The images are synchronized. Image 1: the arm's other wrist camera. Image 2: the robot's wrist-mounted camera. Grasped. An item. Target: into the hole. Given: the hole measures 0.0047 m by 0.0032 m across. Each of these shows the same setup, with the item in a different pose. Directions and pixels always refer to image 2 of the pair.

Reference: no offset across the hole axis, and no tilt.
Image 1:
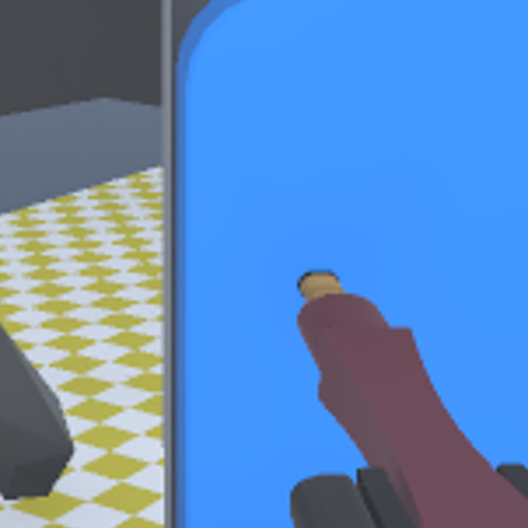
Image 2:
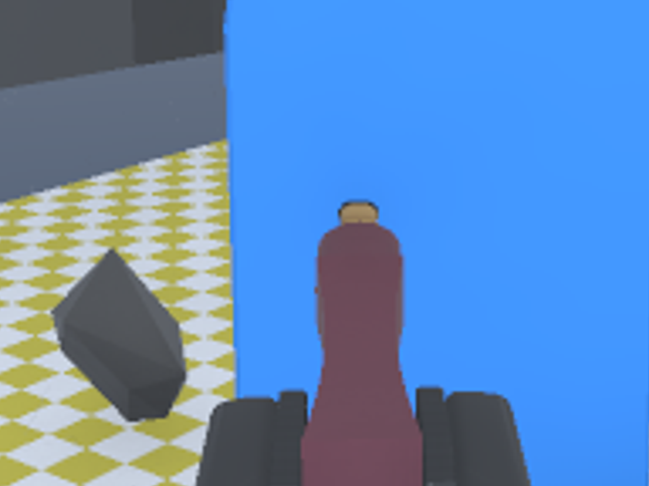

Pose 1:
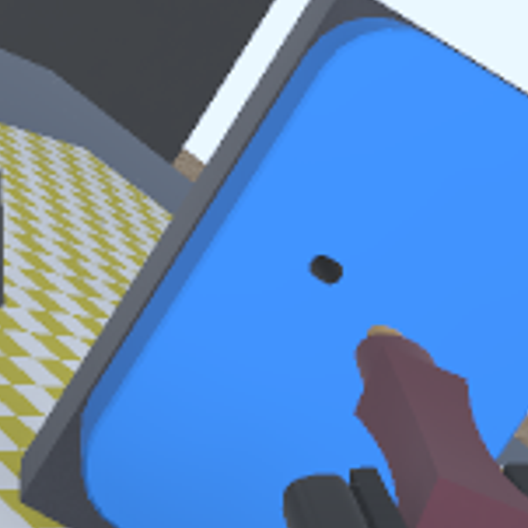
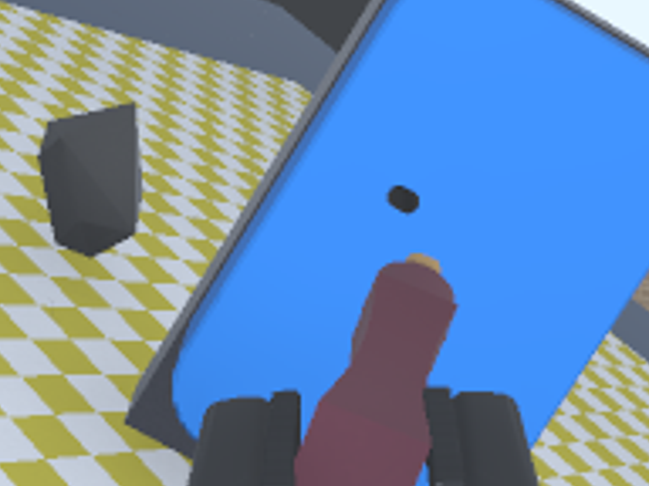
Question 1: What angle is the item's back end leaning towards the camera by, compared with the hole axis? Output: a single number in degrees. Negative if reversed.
7
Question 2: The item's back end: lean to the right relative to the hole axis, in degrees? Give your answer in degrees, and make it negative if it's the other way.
-6
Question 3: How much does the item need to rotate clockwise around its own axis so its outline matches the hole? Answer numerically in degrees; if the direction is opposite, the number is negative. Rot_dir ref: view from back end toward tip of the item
10
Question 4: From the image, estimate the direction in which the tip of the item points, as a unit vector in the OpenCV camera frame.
[0.08, -0.07, 0.99]

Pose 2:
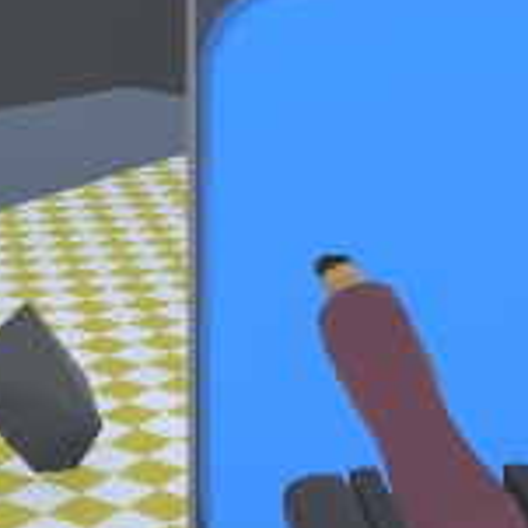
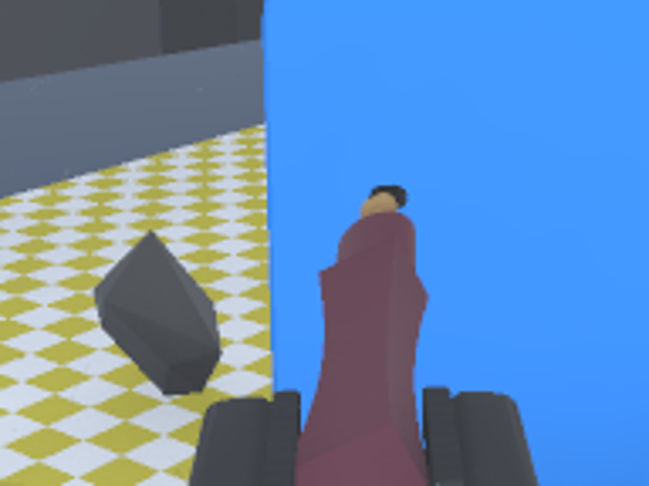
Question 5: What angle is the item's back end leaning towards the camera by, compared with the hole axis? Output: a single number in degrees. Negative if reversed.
-1
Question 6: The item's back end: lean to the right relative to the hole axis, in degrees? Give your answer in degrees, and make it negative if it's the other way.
-1
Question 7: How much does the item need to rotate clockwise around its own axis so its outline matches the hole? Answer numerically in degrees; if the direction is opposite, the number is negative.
26
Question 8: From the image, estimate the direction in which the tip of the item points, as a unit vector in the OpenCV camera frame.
[-0.01, -0.20, 0.98]

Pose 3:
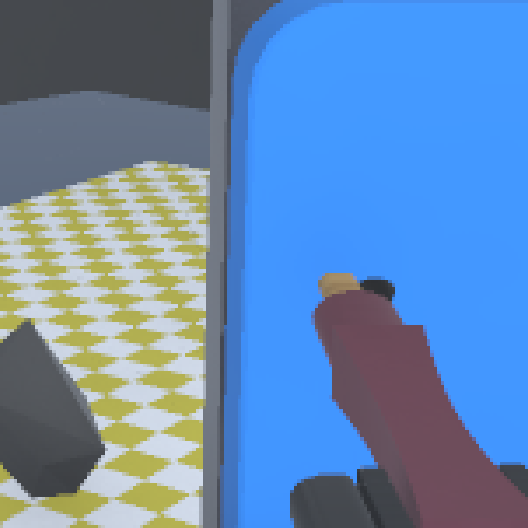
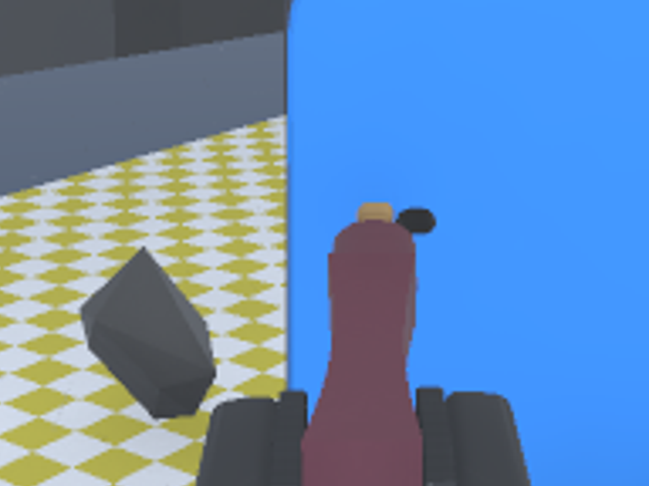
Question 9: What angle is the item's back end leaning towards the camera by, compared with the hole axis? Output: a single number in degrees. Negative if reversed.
1
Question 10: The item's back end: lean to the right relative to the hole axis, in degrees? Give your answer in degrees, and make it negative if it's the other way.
-3
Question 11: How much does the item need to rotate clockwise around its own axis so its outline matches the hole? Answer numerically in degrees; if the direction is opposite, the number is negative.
1
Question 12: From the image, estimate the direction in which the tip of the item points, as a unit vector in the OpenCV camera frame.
[-0.01, -0.19, 0.98]

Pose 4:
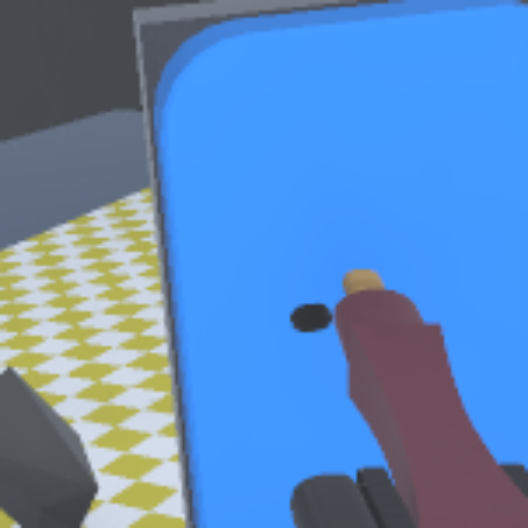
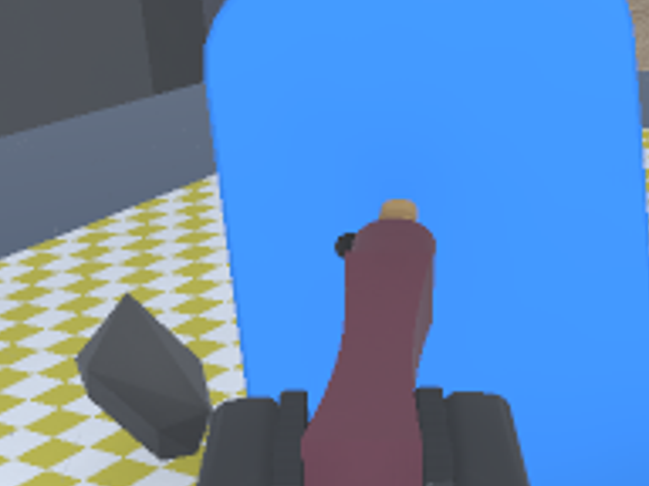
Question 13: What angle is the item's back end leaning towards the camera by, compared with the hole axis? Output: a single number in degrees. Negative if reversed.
0
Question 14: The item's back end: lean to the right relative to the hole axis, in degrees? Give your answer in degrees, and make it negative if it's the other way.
-4
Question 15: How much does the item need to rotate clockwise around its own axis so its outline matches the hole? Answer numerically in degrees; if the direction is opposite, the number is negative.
-5
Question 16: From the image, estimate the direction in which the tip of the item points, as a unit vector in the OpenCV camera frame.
[0.03, -0.19, 0.98]

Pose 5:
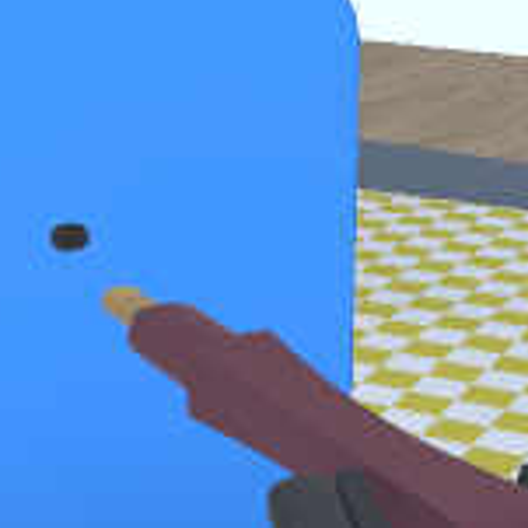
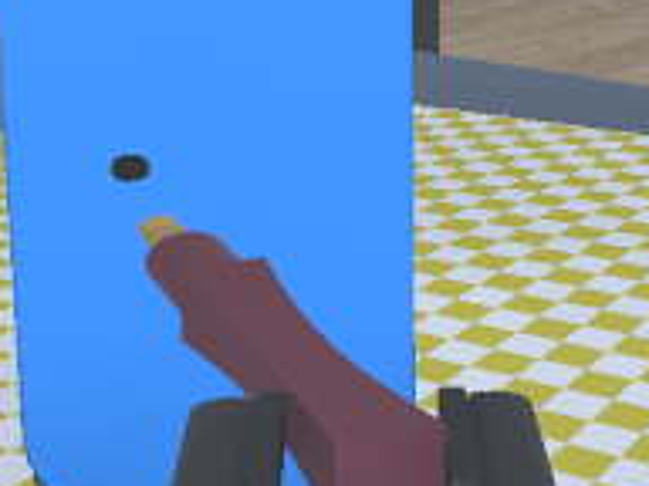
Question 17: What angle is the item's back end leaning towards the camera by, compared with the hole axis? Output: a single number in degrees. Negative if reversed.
4
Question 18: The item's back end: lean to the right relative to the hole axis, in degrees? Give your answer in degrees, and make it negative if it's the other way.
16
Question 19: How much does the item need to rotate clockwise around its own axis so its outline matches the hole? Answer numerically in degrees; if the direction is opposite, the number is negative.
0
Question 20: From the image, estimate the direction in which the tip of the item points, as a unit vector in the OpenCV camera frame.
[-0.41, -0.17, 0.90]
